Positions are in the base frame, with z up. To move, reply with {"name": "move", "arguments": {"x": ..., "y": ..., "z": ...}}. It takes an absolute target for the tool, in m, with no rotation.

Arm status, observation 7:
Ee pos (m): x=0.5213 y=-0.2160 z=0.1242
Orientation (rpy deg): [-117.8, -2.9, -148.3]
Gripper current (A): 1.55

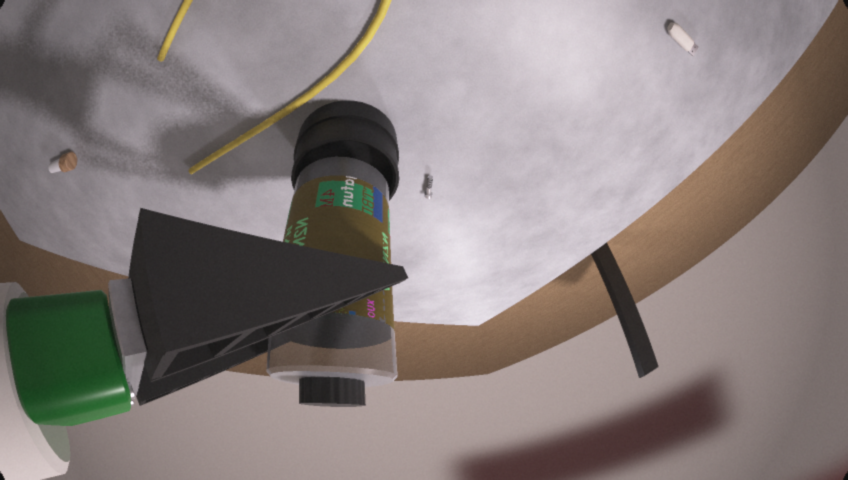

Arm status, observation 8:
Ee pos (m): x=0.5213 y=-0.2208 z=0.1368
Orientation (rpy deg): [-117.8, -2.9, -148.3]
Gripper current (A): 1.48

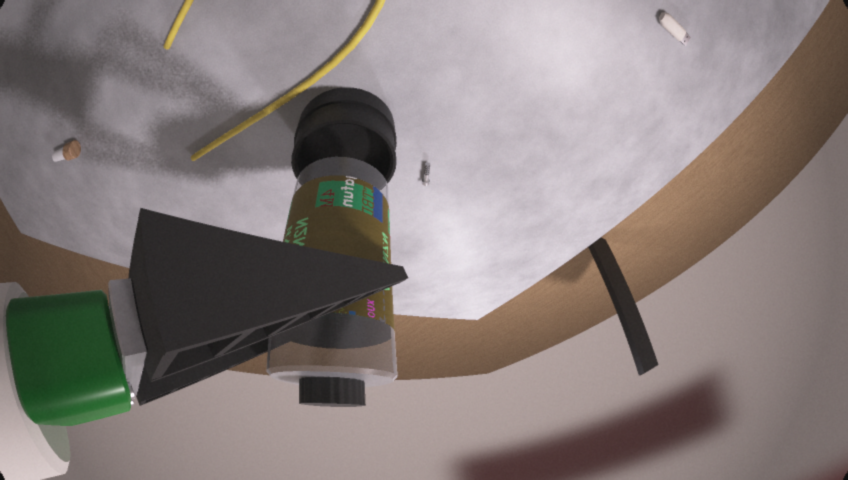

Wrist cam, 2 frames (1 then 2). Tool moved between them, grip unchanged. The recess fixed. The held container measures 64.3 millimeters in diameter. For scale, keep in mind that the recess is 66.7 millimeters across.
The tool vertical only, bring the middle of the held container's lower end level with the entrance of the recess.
{"name": "move", "arguments": {"x": 0.5213, "y": -0.2208, "z": 0.1198}}
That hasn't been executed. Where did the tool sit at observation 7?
x=0.5213 y=-0.2160 z=0.1242
